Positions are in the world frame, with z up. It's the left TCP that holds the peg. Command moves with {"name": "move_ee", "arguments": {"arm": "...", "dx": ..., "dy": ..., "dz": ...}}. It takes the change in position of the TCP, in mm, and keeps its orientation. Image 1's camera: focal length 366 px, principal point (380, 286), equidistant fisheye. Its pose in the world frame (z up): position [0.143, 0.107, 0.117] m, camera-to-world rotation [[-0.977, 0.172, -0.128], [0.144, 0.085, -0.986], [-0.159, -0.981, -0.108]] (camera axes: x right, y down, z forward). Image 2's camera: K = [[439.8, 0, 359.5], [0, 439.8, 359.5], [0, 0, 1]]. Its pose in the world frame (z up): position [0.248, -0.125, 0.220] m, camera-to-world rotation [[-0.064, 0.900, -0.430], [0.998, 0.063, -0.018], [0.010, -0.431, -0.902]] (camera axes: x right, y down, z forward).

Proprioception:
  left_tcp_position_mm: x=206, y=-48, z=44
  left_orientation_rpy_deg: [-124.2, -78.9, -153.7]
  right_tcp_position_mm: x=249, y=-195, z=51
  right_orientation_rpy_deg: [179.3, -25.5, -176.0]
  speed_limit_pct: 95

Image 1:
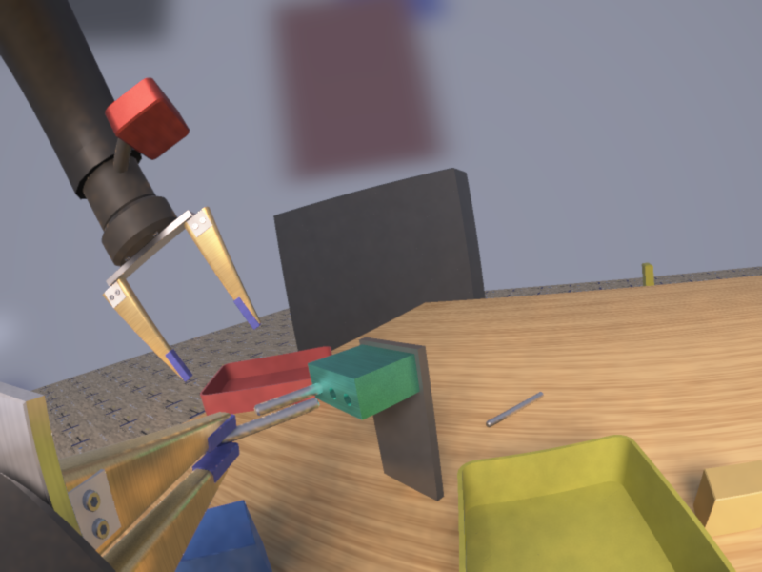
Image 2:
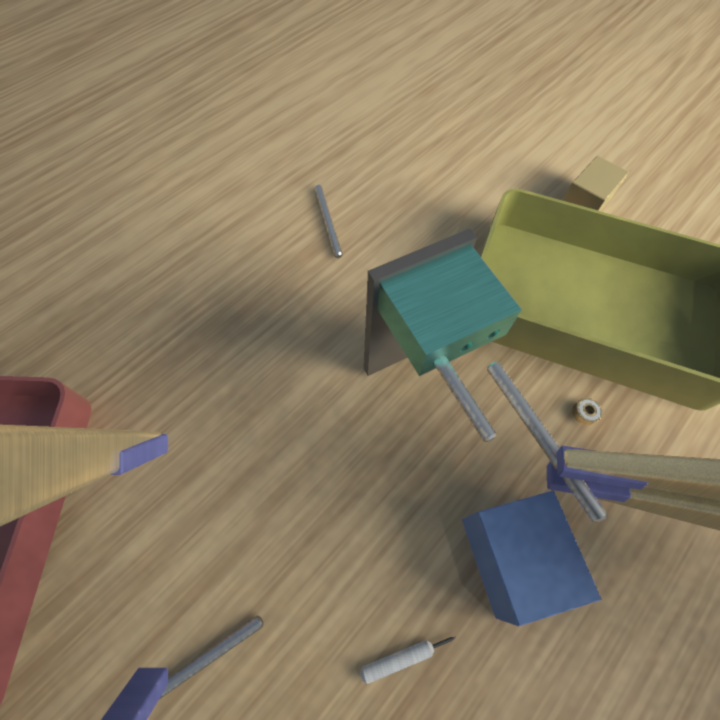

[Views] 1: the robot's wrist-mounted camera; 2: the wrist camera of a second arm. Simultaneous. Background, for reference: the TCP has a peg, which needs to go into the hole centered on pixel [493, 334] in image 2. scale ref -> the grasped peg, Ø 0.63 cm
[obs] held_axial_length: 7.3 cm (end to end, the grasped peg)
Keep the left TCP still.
{"name": "move_ee", "arguments": {"arm": "left", "dx": 0, "dy": 0, "dz": 0}}
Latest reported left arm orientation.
[-124.2, -78.9, -153.7]
